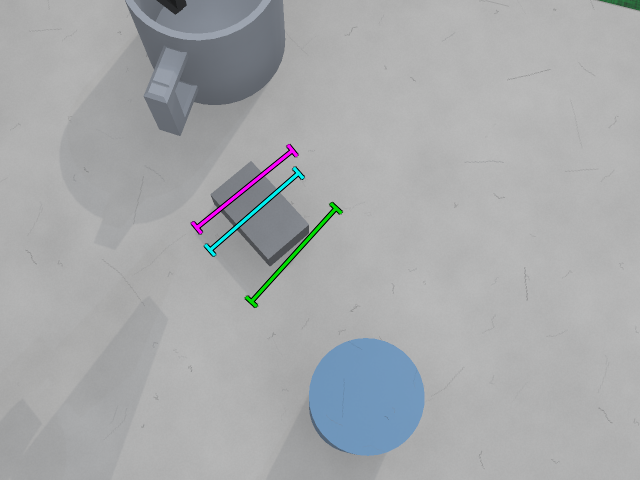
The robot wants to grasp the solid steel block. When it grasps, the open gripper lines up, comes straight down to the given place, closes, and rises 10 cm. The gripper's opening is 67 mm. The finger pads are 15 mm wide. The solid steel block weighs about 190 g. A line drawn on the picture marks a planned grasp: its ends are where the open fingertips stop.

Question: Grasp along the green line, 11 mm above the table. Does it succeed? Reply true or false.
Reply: false
